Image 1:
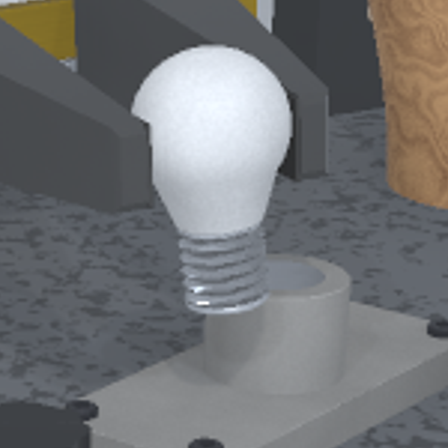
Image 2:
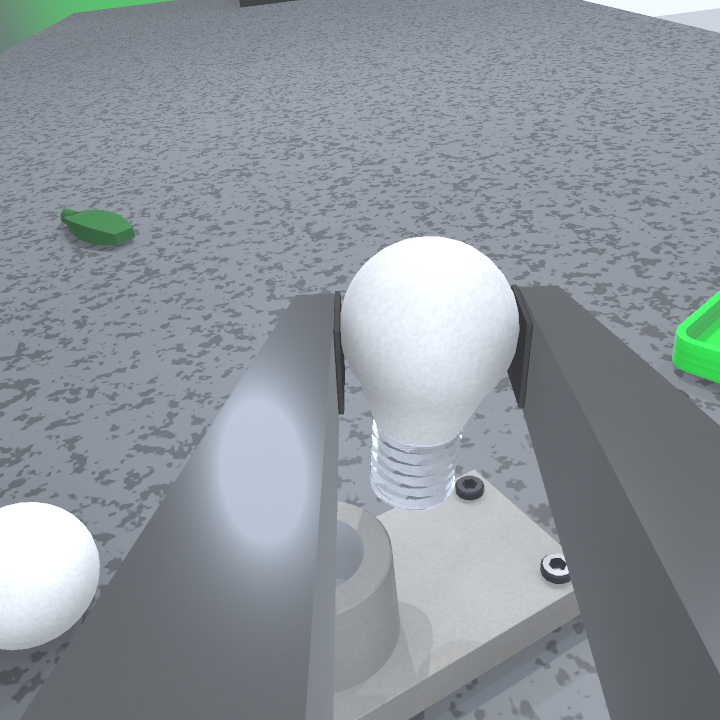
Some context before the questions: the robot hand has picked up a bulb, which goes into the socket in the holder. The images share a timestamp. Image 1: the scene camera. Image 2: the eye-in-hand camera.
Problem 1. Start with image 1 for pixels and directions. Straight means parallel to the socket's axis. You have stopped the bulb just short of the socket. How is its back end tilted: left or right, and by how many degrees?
Left, 8°
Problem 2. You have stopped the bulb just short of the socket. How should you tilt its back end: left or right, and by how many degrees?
Right, 8°
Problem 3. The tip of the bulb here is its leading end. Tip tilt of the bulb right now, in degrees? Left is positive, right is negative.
-8°
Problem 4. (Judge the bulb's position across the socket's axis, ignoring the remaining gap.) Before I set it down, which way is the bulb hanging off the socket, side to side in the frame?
Left
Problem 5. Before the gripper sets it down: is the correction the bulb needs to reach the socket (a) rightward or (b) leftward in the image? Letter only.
a
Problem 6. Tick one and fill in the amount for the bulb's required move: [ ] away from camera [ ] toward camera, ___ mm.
Away from camera, 22.0 mm
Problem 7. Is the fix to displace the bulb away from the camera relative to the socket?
Yes
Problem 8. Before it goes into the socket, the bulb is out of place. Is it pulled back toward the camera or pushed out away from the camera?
Pulled back
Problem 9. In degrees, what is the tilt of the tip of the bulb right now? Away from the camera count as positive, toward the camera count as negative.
+3°
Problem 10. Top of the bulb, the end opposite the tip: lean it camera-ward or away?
Away
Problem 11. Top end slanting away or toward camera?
toward
